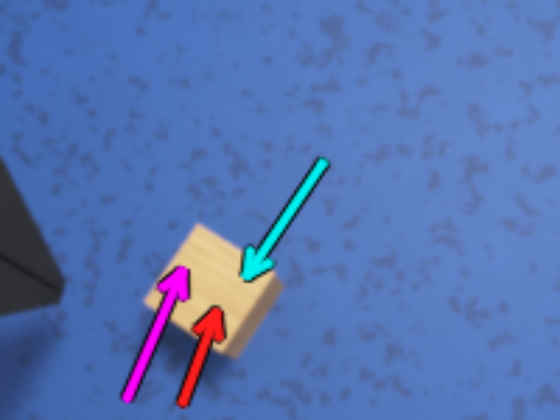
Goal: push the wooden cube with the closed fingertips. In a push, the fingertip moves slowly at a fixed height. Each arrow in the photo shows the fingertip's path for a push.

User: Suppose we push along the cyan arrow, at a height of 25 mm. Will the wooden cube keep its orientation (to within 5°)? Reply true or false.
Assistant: false
